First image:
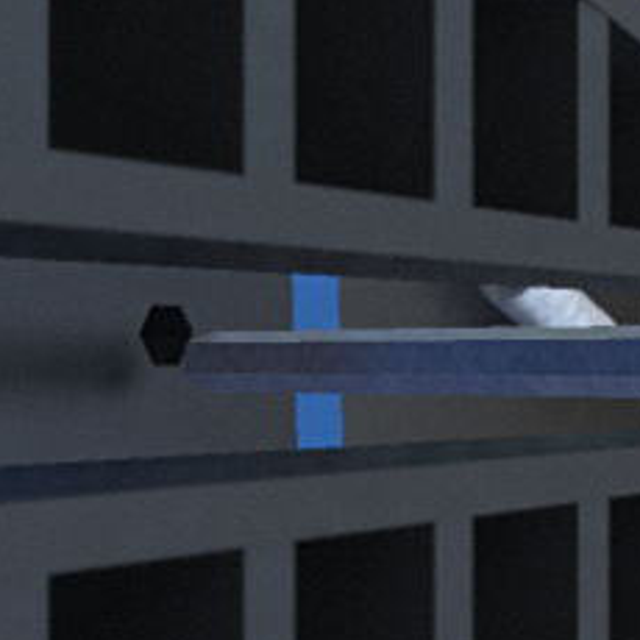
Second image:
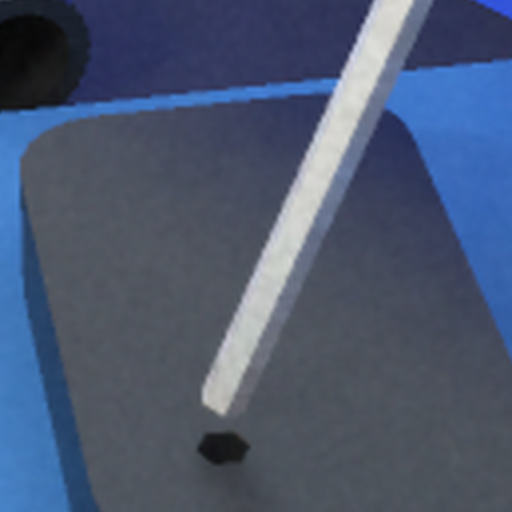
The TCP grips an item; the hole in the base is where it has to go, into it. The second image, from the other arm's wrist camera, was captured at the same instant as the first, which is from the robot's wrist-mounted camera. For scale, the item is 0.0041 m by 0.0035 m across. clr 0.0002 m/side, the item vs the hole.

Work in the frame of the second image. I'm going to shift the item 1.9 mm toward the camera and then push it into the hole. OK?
Not yet. Swing the item's rear end 18 degrees left and 6 degrees toward the camera, pivoting on its leading end. Twist it 22 degrees clockwise, as seen from its rear end. Then make that move, and push it straight in.
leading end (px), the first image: (208, 361)
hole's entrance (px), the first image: (167, 335)
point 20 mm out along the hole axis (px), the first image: (432, 323)
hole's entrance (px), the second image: (223, 446)
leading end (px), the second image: (221, 404)
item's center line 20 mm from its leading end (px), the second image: (307, 213)
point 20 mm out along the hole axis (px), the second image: (231, 263)
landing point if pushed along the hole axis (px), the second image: (220, 432)
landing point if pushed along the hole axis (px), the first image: (167, 363)

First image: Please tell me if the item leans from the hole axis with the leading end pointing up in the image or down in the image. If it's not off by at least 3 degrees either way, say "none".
none

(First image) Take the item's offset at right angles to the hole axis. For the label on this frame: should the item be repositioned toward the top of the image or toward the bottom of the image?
Top

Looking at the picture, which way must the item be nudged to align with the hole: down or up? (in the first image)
Up
